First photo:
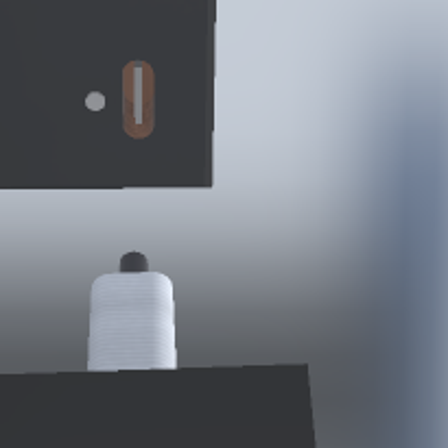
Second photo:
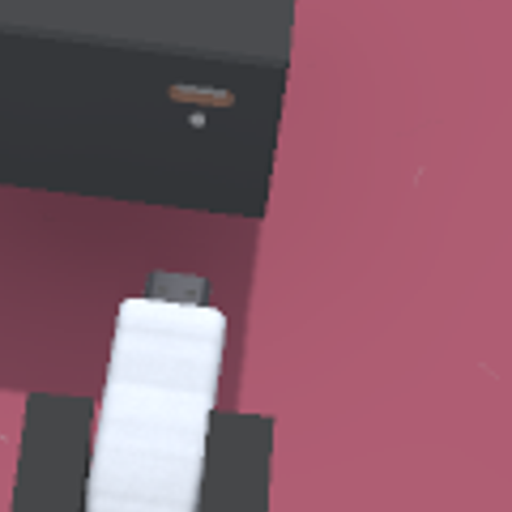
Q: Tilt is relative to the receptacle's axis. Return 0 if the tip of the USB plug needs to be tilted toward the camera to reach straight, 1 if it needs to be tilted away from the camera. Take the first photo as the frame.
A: 0
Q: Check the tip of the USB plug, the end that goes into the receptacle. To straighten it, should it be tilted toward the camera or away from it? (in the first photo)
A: Toward the camera
